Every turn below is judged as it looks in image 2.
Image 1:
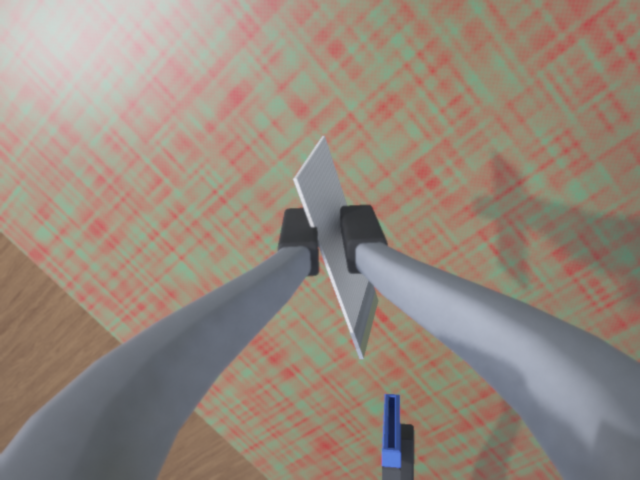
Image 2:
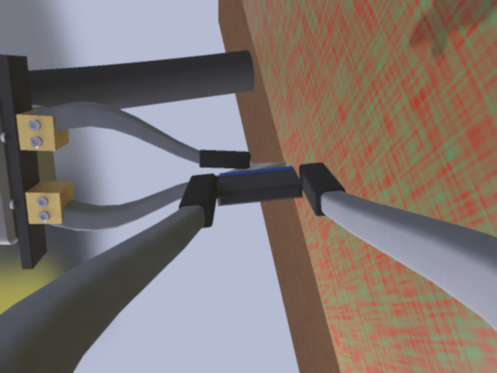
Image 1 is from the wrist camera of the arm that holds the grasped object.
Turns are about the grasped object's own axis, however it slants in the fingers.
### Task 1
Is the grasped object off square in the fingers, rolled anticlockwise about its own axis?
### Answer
Yes
